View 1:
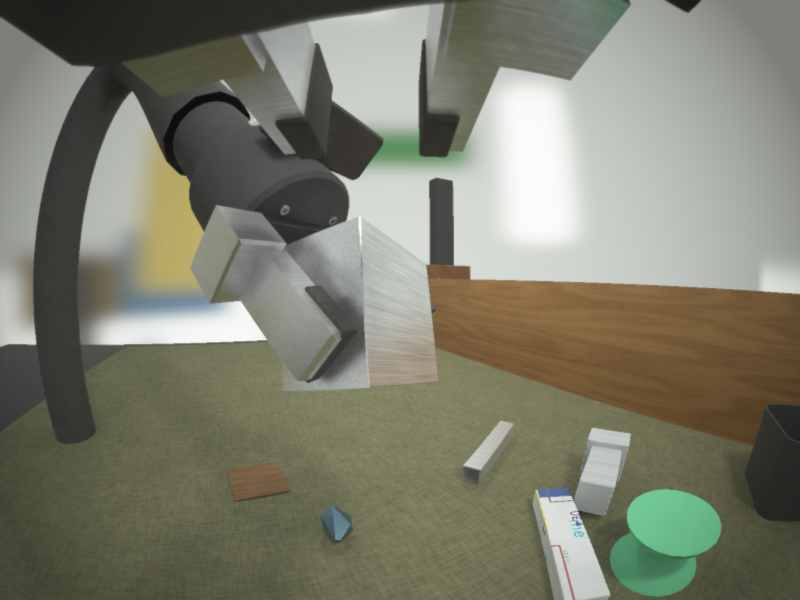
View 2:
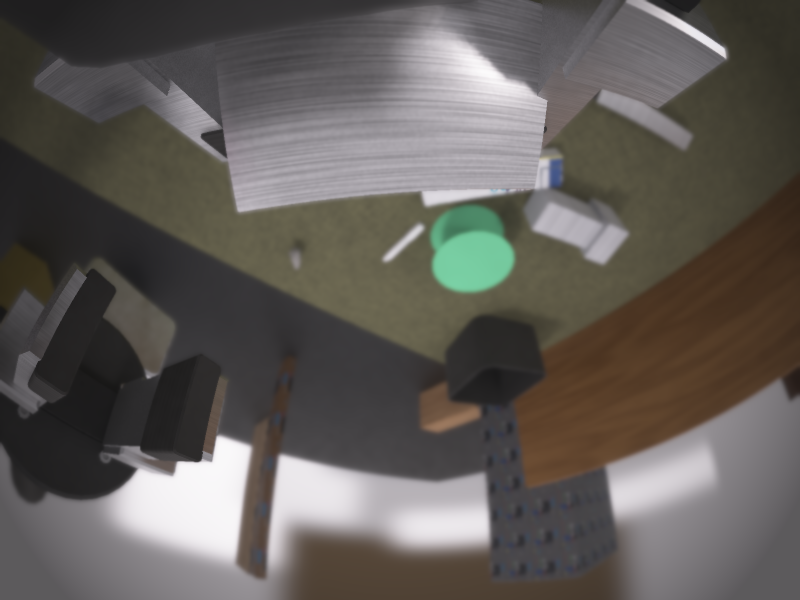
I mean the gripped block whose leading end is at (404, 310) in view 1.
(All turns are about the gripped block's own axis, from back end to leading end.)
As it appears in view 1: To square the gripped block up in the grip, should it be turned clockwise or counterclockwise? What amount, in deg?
counterclockwise, 15°
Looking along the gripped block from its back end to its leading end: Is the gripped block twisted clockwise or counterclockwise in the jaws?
counterclockwise
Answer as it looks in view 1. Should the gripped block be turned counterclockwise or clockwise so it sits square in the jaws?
counterclockwise
